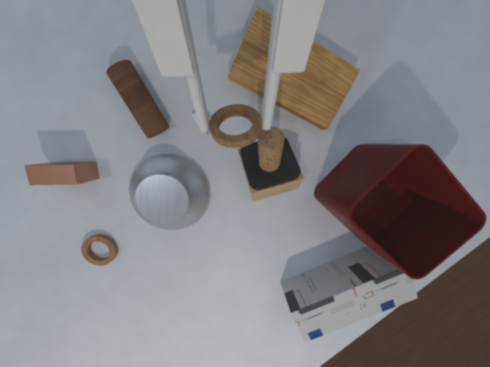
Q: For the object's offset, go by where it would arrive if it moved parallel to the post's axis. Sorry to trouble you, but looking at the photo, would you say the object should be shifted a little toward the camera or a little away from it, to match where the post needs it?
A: toward
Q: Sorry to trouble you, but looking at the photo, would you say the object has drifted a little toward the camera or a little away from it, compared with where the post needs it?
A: away
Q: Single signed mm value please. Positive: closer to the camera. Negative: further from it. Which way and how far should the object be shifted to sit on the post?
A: 3
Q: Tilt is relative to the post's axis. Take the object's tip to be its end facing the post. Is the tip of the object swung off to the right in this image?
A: No.
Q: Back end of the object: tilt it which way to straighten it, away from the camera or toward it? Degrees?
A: Toward the camera, 7°
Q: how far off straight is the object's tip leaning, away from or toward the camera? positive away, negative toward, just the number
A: -7°
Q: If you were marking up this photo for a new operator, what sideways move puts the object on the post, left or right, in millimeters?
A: Right, 28 mm
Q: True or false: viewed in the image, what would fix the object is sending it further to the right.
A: True
